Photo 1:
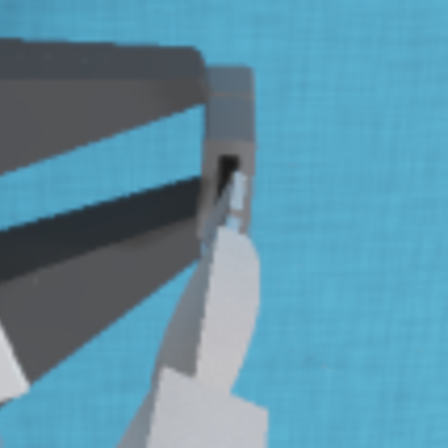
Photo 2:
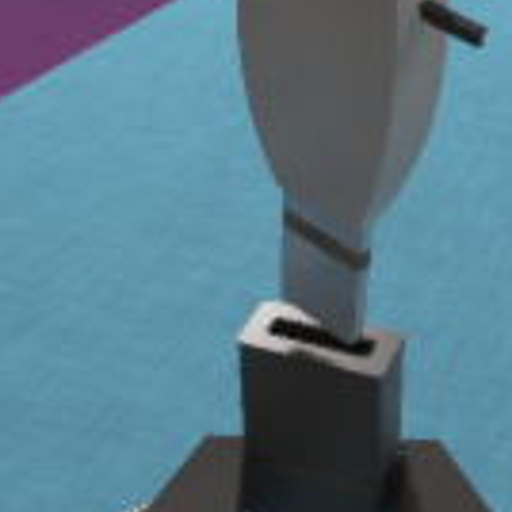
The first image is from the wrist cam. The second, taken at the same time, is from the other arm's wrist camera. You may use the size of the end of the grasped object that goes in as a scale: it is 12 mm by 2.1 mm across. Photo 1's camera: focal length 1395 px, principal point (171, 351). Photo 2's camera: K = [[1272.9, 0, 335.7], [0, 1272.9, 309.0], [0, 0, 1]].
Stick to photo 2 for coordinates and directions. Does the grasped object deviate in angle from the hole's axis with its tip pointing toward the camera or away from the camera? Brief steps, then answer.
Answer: If it were straight, the grasped object would be seen about 53° from end-on
It's seen about 47° from end-on
Its tail end leans 53 - 47 = 6° toward the camera, so its tip points away from the camera
Answer: Away
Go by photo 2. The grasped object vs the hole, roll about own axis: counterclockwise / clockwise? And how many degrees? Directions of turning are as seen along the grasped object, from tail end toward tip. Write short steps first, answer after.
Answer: Across its tip, its midline runs from (286, 293) to (355, 341)
Matched to the hole, that would run from (277, 303) to (365, 331)
So it's rolled about 22° clockwise
Answer: 22 degrees clockwise
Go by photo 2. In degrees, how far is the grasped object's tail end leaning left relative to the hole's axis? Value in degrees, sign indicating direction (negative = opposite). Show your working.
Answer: Tip at (320, 317)
30 mm back along its center line: (334, 106)
If it were straight, that would be at (318, 91)
The difference has a component of 14.8 px right
At about 9.56 px/mm, that's 14.8 / 9.56 = 1.5 mm
Its tail end leans asin(1.5 / 30) = 3° that way, so its tip points left
Answer: -3
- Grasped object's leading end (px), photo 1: (225, 199)
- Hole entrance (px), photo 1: (226, 191)
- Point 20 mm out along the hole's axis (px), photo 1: (226, 248)
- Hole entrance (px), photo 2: (321, 337)
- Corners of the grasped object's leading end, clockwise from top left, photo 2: (281, 297), (292, 290), (361, 337), (349, 345)
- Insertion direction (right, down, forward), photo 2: [0.00, 0.80, 0.60]
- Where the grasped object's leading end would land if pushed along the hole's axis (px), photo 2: (320, 337)
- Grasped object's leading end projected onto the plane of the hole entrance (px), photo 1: (225, 191)
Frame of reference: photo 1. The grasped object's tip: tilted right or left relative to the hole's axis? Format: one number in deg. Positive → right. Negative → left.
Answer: 4
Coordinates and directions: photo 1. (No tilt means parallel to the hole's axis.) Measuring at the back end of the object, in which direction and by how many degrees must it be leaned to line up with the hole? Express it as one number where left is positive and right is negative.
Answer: -4°
